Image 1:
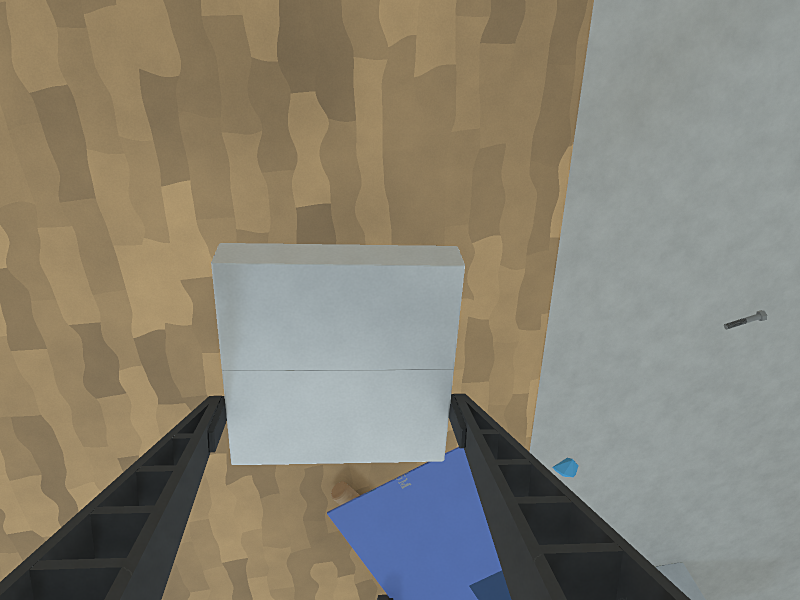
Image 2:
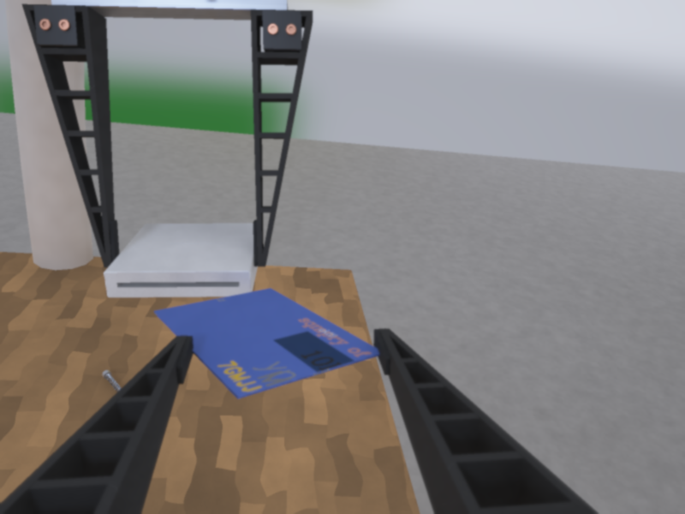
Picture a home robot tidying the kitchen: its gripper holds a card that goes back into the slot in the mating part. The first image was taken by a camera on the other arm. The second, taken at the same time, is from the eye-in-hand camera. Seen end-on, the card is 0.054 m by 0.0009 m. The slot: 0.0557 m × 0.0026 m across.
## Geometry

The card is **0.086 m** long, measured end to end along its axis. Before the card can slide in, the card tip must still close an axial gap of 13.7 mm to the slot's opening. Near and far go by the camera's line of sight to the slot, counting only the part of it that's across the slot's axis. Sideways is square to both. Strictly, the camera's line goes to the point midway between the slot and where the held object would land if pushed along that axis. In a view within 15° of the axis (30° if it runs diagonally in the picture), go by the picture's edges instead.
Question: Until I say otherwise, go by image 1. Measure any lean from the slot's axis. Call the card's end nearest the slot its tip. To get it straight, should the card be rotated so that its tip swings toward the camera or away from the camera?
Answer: Toward the camera
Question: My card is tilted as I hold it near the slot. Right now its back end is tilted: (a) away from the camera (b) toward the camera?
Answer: b
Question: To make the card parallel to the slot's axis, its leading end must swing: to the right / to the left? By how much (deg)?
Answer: 31 degrees right
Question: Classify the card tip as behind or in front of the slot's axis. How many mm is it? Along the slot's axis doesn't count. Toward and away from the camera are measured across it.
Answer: 2.1 mm behind
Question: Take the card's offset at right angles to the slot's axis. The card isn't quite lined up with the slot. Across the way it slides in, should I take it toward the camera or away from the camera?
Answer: toward
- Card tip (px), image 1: [396, 478]
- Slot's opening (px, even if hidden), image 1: [339, 449]
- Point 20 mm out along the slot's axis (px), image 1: [339, 495]
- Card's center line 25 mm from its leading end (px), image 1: [430, 528]
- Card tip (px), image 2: [215, 299]
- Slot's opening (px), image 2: [178, 284]
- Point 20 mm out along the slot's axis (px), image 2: [168, 304]
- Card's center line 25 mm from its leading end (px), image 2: [238, 316]
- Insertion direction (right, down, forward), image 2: [-0.06, -0.38, 0.92]
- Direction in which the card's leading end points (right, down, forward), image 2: [-0.56, -0.21, 0.80]
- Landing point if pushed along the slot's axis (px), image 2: [220, 286]
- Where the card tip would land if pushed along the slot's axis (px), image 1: [398, 446]
